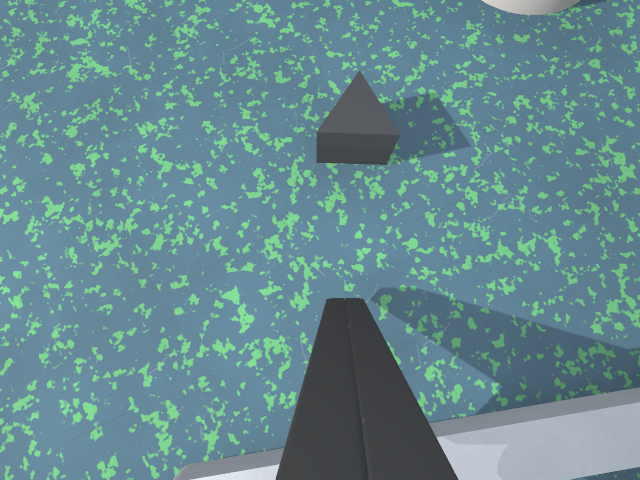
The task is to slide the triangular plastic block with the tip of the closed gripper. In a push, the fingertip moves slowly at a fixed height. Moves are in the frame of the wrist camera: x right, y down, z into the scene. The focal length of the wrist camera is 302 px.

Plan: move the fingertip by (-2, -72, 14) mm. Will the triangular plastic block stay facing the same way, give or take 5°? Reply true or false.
false
